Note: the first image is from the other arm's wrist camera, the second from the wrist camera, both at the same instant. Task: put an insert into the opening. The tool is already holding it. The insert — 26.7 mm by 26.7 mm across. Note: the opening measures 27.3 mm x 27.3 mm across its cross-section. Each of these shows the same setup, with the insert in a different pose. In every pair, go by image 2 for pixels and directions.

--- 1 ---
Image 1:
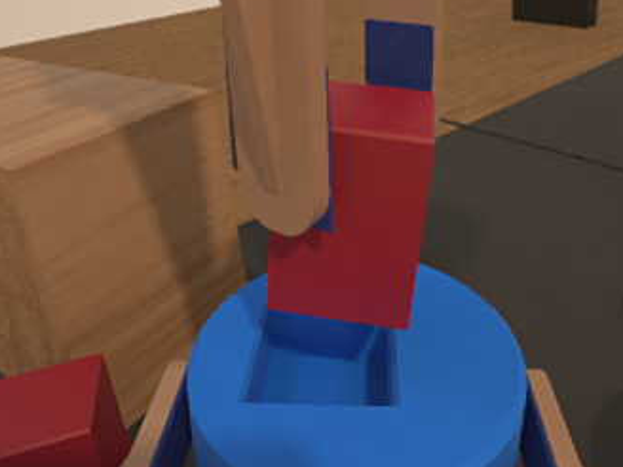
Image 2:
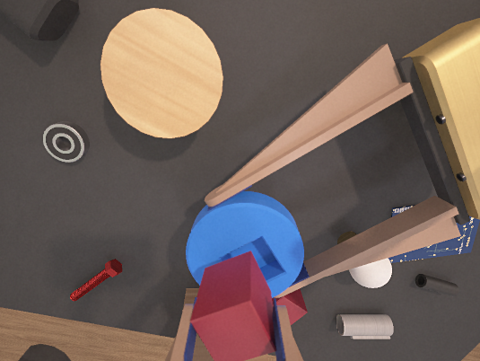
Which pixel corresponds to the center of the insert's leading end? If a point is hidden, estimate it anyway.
(238, 278)
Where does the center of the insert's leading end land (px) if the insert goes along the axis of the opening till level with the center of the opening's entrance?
(238, 265)
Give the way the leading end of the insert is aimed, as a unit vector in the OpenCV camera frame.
[0.06, -0.30, 0.95]
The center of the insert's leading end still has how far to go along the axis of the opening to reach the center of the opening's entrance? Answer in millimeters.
11.5 mm

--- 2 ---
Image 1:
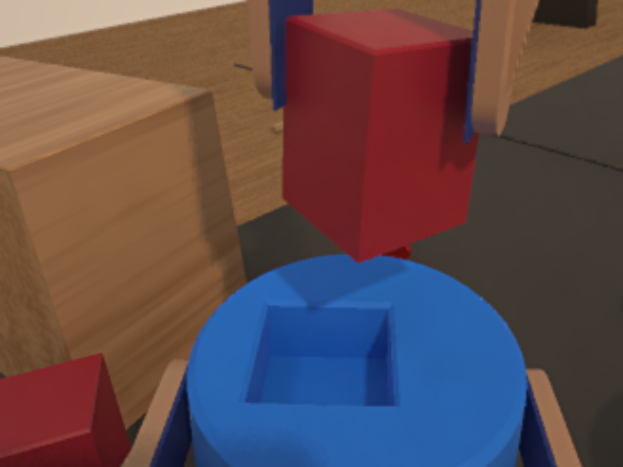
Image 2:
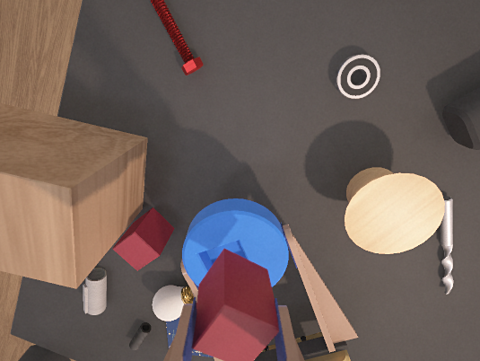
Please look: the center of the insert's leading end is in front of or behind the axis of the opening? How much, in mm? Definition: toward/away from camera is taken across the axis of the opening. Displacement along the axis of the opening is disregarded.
12.6 mm in front
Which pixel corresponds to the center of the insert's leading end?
(233, 276)
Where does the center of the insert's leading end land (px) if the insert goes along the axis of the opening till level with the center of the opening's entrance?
(233, 248)
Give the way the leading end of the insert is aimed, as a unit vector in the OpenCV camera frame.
[-0.04, -0.38, 0.93]
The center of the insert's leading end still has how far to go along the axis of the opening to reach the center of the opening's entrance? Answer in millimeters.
25.6 mm

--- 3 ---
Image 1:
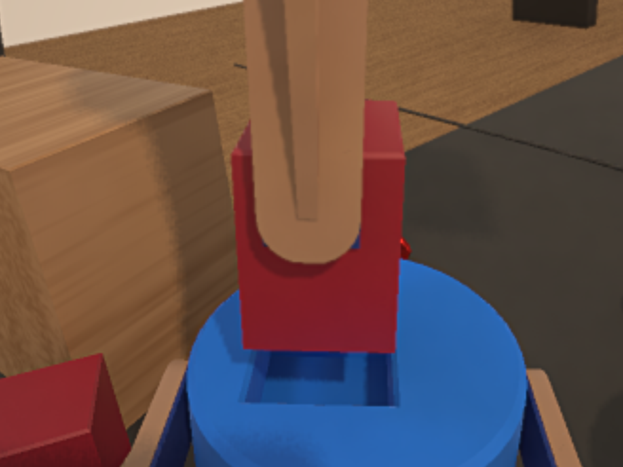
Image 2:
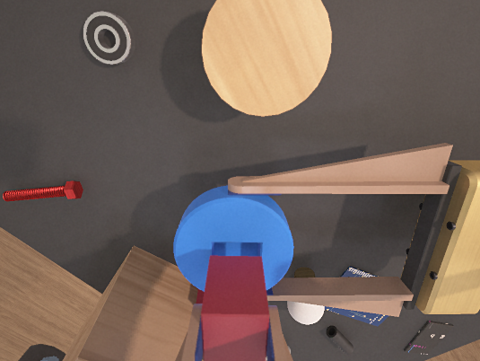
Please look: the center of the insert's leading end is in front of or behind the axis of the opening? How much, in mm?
0.0 mm
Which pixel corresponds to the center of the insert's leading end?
(235, 275)
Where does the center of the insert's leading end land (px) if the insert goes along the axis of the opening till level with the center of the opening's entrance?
(235, 263)
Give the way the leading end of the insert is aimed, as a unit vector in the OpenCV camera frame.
[0.01, -0.38, 0.93]
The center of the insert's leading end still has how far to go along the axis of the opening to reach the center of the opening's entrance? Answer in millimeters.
10.3 mm

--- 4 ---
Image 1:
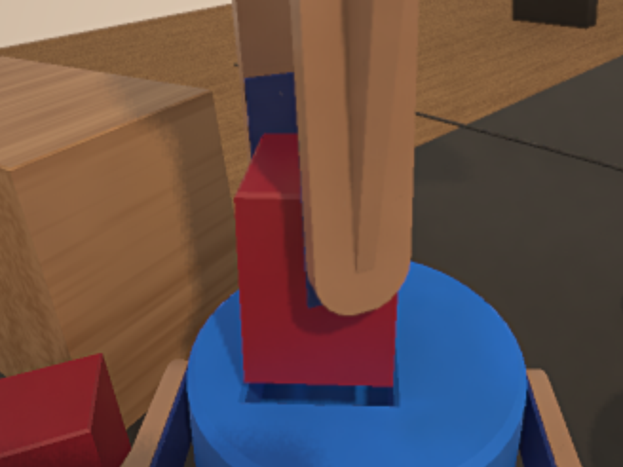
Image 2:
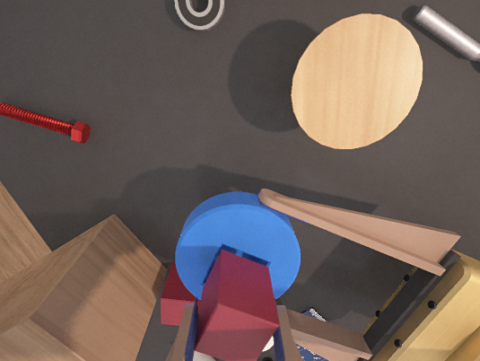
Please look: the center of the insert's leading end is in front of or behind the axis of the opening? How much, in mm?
0.1 mm behind
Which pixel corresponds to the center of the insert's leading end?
(235, 277)
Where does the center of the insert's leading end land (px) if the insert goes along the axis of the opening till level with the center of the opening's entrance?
(235, 273)
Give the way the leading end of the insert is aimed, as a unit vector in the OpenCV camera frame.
[0.00, -0.34, 0.94]
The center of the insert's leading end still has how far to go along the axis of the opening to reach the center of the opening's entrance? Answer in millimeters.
2.7 mm
